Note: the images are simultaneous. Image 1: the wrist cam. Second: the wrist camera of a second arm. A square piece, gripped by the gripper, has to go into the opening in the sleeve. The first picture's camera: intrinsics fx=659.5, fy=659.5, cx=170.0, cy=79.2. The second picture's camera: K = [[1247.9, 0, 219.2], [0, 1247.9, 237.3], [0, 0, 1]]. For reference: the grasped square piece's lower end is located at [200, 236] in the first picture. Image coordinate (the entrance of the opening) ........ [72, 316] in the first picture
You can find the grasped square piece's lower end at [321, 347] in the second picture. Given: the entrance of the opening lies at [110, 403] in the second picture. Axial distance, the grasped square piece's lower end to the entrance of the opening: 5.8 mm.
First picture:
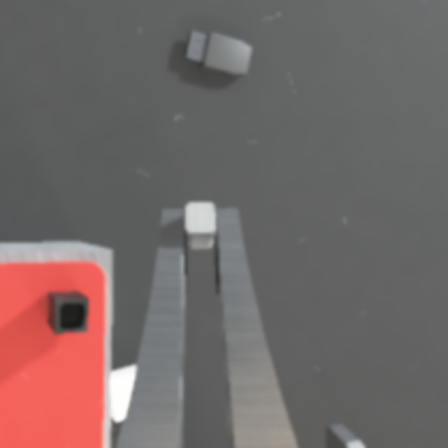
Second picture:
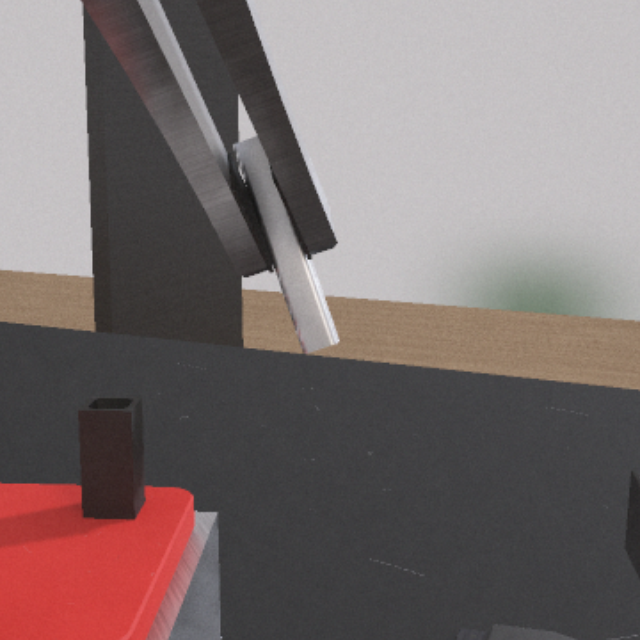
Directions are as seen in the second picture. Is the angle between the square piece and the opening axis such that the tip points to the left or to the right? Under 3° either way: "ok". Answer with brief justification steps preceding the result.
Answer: Tip at [321, 347]
30 mm back along its center line: [272, 202]
If it were straight, that would be at [319, 195]
The difference has a component of 45.9 px to the left
At about 5.13 px/mm, that's 45.9 / 5.13 = 8.9 mm
Its back end leans asin(8.9 / 30) = 17° that way, so its tip points to the right
Answer: right

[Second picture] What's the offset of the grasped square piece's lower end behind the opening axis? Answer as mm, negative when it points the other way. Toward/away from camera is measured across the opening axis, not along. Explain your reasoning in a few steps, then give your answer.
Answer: Tip at [321, 347], opening at [110, 403]
Gap along the axis ≈ 5.8 mm
Pushed straight in, it lands at [322, 376]
Its miss has a component of 22.1 px away from the viewer
Scale that way ≈ 1.35 px/mm
Offset = 22.1 / 1.35 = 16.4 mm
Answer: +16.4

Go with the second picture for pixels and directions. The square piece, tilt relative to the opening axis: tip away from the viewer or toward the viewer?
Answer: toward

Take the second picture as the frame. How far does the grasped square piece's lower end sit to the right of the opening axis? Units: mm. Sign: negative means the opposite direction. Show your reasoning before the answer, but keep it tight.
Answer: Tip at [321, 347], opening at [110, 403]
Gap along the axis ≈ 5.8 mm
Pushed straight in, it lands at [322, 376]
Its miss has a component of 211.7 px to the right
Scale that way ≈ 5.26 px/mm
Offset = 211.7 / 5.26 = 40.2 mm
Answer: +40.2

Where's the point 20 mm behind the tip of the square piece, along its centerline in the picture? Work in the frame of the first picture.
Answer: [200, 228]

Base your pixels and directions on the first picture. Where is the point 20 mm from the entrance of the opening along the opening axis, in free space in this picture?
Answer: [83, 327]

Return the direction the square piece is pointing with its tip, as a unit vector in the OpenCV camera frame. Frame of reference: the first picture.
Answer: [0.04, 0.33, 0.94]

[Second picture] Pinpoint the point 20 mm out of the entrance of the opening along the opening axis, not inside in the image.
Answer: [106, 296]

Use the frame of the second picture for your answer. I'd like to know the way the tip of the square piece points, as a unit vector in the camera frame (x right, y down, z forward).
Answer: [0.32, 0.95, -0.05]

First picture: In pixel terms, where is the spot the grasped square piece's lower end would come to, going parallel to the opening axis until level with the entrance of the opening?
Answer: [194, 235]

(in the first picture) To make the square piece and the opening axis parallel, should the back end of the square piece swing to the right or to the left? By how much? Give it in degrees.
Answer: 19° right
